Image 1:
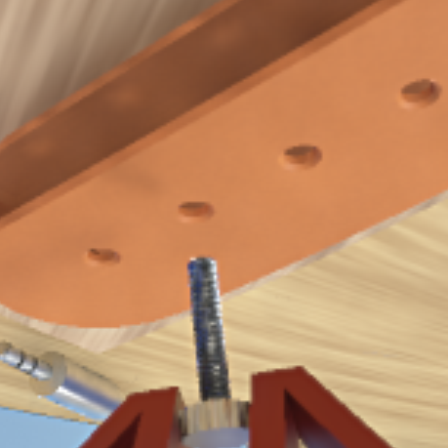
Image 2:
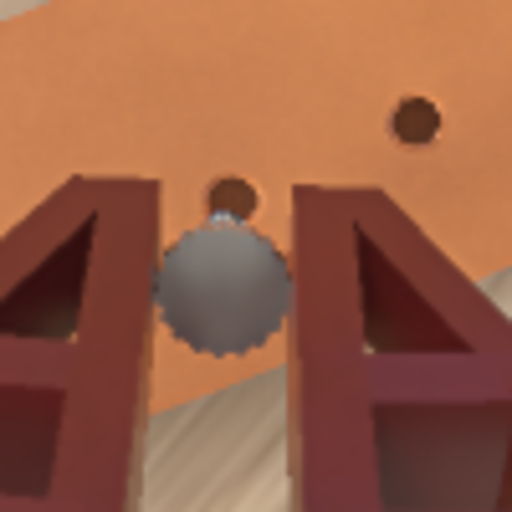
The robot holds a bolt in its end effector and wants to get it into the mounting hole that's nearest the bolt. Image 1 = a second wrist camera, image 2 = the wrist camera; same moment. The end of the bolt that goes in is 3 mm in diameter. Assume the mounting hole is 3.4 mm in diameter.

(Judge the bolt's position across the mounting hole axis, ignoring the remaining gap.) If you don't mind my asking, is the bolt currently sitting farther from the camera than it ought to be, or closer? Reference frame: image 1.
closer
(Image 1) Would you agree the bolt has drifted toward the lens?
Yes
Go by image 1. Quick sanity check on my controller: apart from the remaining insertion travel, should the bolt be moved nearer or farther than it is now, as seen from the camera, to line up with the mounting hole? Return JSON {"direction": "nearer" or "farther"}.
{"direction": "farther"}
